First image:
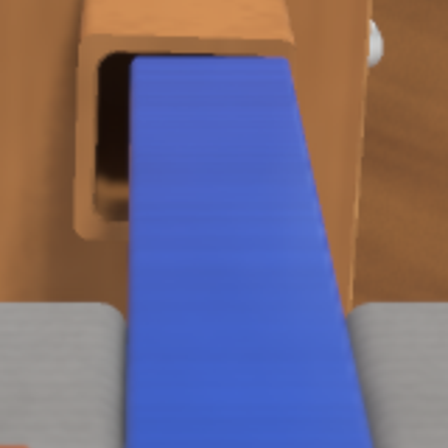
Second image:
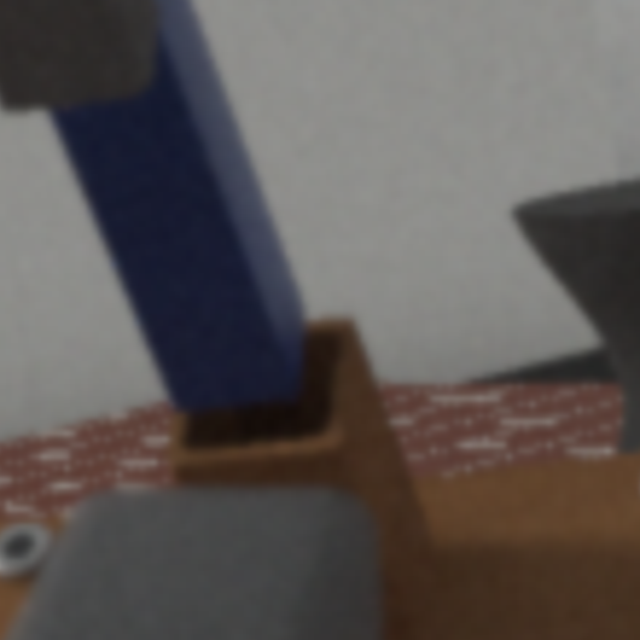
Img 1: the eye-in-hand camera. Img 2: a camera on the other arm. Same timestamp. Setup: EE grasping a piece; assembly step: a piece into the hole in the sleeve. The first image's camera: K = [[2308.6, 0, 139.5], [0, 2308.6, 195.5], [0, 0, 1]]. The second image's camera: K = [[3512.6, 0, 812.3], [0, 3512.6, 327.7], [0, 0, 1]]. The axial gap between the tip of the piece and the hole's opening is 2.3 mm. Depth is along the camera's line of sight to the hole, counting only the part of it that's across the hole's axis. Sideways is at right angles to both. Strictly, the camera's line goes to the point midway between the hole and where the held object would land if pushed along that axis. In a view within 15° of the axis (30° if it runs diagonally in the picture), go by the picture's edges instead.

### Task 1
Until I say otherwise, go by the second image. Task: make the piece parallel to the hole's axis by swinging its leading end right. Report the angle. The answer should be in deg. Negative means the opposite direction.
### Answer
0
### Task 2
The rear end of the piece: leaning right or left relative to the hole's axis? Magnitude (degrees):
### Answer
0 deg
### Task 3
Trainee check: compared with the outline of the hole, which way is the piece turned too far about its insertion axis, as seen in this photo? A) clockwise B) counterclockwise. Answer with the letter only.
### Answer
B
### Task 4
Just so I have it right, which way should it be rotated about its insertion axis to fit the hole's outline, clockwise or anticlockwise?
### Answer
Clockwise
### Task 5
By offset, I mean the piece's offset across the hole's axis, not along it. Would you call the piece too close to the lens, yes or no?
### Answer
No
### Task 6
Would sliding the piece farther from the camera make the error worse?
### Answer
Yes
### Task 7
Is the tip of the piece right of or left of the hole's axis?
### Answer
Left
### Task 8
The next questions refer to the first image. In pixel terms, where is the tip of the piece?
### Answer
x=209, y=131
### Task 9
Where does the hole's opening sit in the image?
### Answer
x=184, y=141
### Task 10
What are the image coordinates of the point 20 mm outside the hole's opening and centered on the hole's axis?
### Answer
x=189, y=232
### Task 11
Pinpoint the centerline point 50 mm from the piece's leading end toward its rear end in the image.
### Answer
x=235, y=413
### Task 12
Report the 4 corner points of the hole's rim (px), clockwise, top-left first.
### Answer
x=98, y=53, x=276, y=59, x=267, y=226, x=93, y=221
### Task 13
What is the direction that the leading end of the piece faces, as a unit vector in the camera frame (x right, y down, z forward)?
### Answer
[0.00, -0.33, 0.94]
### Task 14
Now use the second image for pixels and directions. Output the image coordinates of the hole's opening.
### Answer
x=262, y=389
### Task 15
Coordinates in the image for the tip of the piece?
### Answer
x=240, y=360
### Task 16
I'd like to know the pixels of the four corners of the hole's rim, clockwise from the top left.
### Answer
x=199, y=344, x=339, y=328, x=327, y=436, x=182, y=451
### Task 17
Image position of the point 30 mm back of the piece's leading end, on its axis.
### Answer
x=146, y=121
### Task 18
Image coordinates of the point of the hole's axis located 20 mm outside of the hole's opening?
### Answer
x=201, y=235
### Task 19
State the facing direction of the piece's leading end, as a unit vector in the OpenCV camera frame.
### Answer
[0.15, 0.68, 0.72]
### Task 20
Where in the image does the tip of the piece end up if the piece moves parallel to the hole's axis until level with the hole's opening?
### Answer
x=247, y=376
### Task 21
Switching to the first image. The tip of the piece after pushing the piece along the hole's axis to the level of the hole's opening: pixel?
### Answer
x=208, y=122
